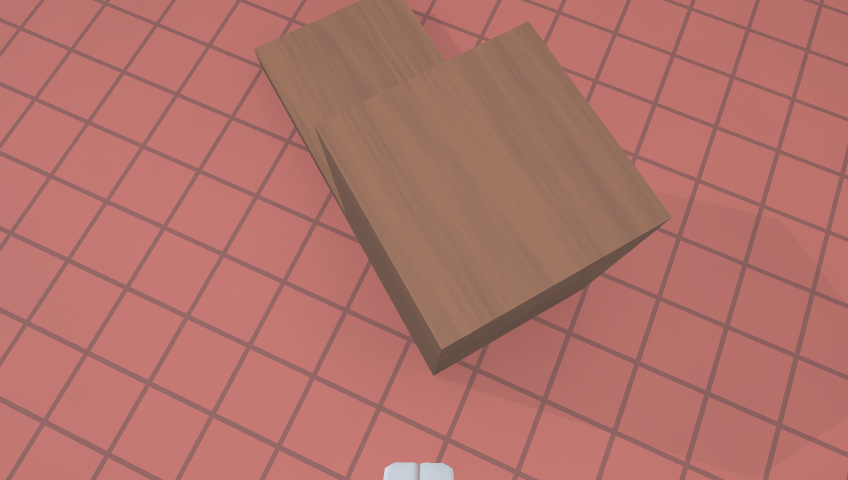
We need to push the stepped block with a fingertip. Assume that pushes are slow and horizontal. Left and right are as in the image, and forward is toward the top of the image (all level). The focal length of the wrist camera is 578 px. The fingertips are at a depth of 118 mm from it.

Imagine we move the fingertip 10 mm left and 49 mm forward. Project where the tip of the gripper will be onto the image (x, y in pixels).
[374, 240]

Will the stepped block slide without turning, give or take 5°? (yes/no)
yes

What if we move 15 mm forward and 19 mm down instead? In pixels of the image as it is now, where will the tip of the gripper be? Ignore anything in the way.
[419, 400]
